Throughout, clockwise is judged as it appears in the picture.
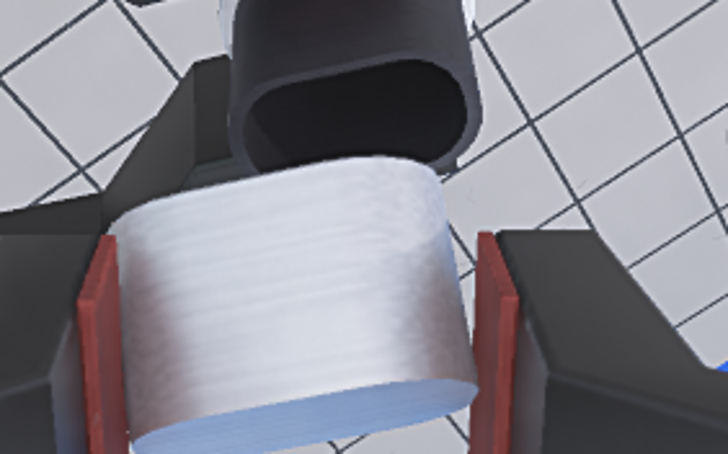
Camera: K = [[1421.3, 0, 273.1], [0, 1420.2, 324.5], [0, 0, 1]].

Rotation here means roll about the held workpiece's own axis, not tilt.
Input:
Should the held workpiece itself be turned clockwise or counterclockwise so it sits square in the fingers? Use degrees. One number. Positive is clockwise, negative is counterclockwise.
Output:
11
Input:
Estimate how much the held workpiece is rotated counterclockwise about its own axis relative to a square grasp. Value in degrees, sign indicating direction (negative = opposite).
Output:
11
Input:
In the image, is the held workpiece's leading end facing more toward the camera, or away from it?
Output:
Away
